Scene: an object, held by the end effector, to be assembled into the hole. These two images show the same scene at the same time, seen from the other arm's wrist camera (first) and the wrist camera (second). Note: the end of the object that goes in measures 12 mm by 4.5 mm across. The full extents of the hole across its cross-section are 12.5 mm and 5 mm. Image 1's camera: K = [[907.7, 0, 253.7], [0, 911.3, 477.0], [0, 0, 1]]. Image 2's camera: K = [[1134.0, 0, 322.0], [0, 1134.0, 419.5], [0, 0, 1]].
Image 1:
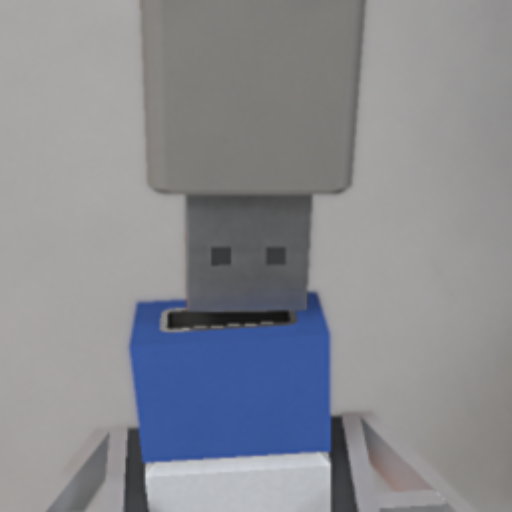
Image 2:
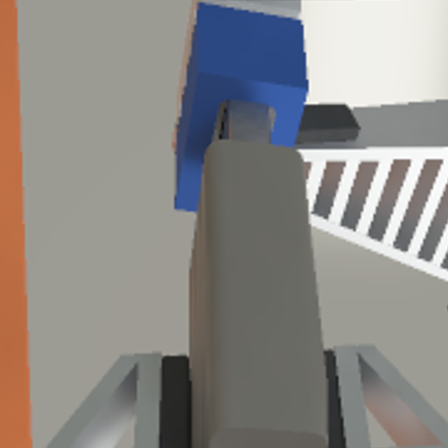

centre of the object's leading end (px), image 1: (245, 304)
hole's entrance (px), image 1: (228, 317)
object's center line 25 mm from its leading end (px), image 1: (250, 29)
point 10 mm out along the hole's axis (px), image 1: (222, 218)
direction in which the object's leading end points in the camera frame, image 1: [-0.02, 0.85, 0.52]
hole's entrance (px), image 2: (238, 152)
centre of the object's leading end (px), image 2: (241, 146)
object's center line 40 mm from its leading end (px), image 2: (253, 414)
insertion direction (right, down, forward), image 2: [-0.06, -0.79, 0.61]
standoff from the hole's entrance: 1.2 mm
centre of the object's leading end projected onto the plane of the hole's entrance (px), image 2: (241, 139)
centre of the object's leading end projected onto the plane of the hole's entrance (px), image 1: (246, 316)
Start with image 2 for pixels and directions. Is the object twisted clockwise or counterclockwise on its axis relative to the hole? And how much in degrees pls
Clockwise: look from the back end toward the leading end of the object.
counterclockwise, 2°
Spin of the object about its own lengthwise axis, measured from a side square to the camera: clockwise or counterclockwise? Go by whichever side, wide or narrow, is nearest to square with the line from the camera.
clockwise
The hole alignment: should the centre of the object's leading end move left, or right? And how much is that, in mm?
left, 0.3 mm
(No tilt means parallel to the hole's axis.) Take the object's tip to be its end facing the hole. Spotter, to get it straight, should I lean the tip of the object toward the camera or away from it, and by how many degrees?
Toward the camera, 4°
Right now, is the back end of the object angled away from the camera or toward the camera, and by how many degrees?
Toward the camera, 4 degrees
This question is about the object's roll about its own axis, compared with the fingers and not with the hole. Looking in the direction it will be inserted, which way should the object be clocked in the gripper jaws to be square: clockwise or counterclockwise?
Counterclockwise
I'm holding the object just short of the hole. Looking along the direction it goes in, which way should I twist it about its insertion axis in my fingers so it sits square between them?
Counterclockwise
